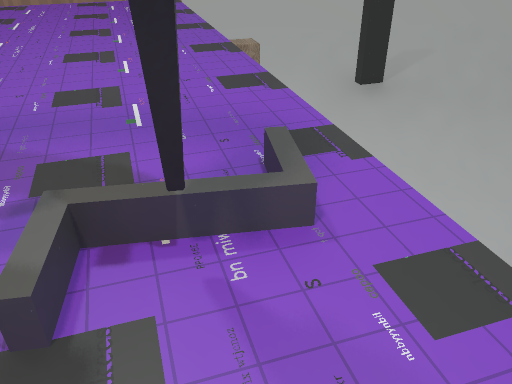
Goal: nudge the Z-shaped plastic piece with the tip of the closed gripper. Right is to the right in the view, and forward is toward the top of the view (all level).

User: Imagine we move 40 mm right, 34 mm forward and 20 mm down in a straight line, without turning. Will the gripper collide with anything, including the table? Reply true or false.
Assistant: true
